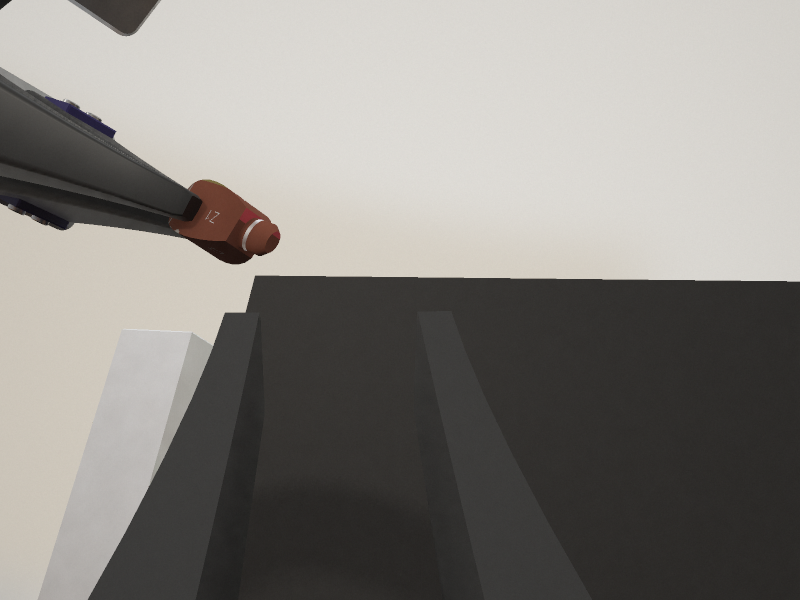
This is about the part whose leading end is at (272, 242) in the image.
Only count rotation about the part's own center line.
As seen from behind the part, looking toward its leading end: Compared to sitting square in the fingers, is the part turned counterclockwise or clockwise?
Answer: counterclockwise

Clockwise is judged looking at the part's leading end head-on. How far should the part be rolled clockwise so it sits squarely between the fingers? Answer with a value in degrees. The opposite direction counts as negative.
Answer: -6

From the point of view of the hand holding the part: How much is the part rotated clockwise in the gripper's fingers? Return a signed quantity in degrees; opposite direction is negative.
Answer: -6
